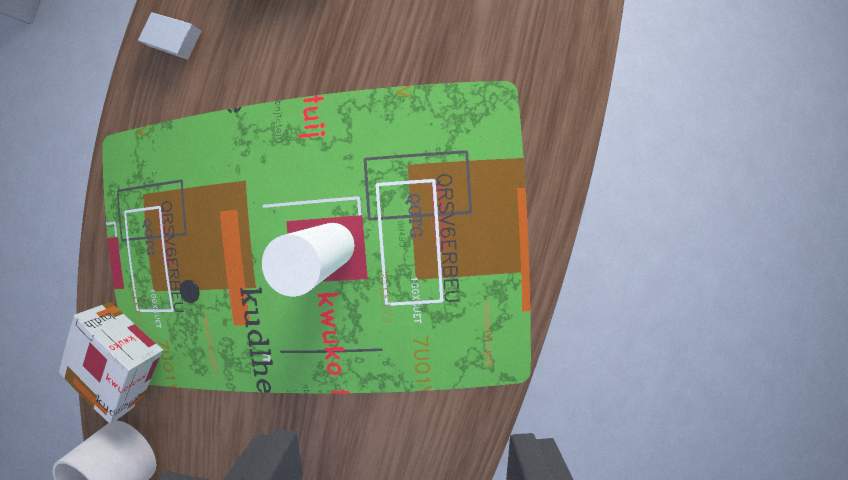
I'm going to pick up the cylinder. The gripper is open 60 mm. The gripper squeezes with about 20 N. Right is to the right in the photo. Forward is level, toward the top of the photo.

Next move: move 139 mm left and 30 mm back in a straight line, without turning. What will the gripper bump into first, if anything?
Nothing
